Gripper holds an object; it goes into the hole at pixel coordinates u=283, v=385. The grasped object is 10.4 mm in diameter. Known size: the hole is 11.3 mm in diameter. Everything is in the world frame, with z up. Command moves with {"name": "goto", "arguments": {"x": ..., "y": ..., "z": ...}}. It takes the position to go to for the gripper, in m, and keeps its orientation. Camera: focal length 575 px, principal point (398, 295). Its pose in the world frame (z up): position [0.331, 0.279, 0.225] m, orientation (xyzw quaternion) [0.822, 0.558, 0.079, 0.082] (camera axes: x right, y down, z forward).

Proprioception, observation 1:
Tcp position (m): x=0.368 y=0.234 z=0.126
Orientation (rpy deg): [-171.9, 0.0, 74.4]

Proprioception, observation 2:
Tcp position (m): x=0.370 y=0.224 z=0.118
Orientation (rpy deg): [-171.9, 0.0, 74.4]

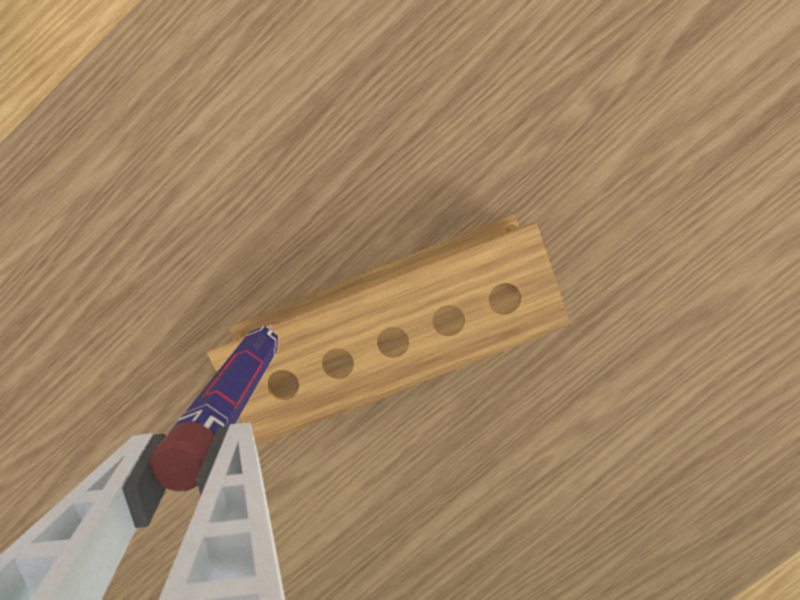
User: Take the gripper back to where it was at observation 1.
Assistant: {"name": "goto", "arguments": {"x": 0.368, "y": 0.234, "z": 0.126}}

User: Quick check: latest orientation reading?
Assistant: [-171.9, 0.0, 74.4]
